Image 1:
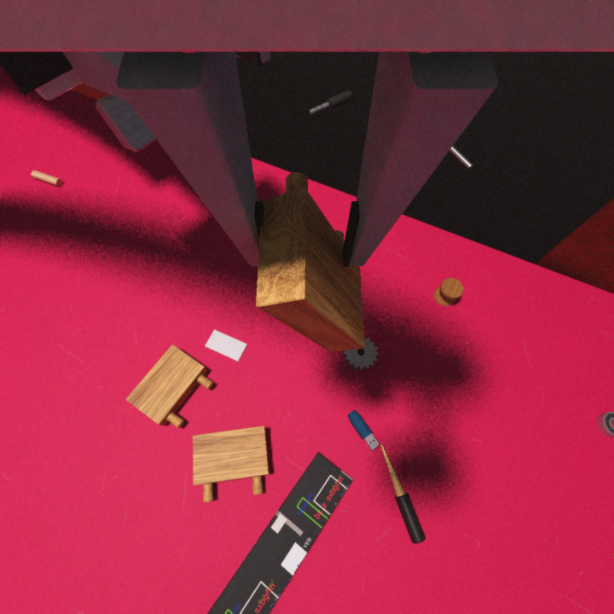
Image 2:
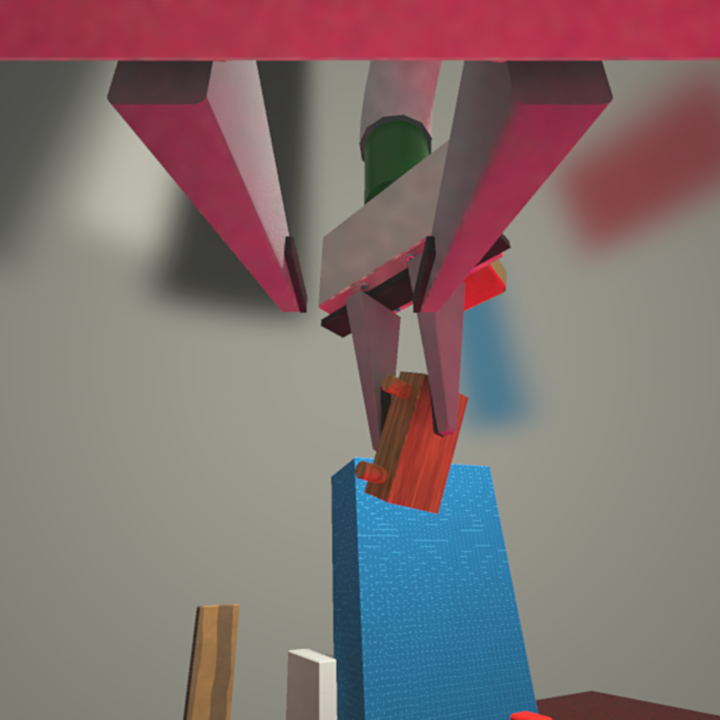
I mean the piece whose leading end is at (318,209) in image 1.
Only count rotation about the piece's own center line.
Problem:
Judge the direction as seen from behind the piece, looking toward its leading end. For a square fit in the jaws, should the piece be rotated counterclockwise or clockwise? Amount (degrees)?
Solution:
clockwise, 24.4°
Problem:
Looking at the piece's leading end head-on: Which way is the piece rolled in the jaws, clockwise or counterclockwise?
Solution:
clockwise
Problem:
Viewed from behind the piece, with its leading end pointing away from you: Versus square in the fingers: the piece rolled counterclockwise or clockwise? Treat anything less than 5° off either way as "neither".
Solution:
counterclockwise
